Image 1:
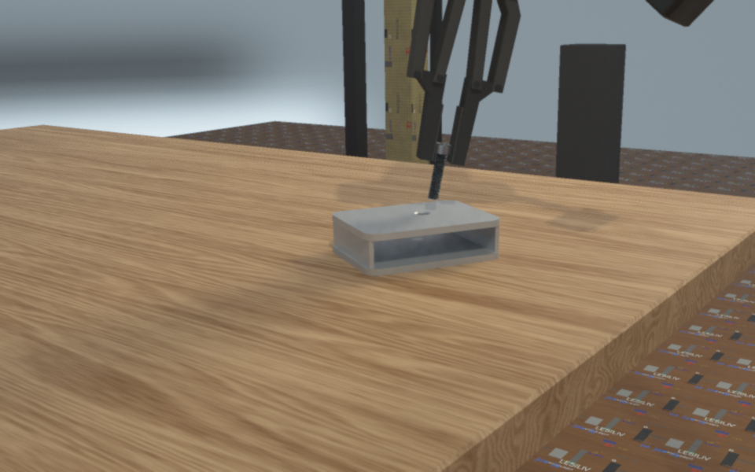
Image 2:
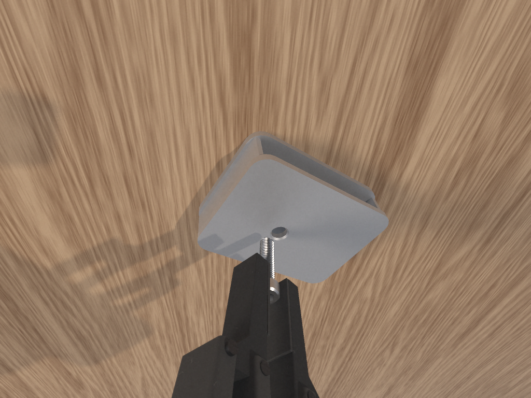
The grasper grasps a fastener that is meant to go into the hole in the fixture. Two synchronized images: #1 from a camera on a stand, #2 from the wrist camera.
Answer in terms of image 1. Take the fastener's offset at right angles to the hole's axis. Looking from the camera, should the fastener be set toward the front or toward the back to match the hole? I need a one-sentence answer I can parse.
It should be set toward the front.

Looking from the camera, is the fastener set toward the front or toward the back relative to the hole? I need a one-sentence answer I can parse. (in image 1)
It is set toward the back.

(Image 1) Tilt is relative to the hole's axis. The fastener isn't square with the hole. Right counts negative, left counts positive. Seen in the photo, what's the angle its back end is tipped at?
-11°

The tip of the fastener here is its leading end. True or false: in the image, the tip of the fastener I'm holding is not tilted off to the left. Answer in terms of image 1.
False

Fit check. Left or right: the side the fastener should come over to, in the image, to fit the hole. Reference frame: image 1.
Left

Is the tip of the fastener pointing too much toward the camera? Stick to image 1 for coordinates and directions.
Yes

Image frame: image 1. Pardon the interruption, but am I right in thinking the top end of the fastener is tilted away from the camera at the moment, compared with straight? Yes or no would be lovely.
Yes

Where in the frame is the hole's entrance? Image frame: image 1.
(422, 213)

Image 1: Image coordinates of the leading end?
(432, 199)

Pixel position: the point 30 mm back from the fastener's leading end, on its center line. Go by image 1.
(440, 156)

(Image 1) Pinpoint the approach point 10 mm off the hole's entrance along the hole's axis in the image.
(422, 198)

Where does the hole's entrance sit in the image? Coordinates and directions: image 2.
(279, 233)

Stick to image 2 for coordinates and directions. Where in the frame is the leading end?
(266, 242)

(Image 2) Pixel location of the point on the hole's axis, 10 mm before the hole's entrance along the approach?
(282, 246)

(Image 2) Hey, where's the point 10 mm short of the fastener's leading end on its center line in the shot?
(266, 254)

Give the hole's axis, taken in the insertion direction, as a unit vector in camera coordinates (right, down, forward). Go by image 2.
[-0.12, -0.65, 0.75]

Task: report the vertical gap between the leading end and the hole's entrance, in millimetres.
9 mm

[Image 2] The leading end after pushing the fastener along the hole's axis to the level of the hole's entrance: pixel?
(265, 230)

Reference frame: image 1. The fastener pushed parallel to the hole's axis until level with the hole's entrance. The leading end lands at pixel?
(432, 211)
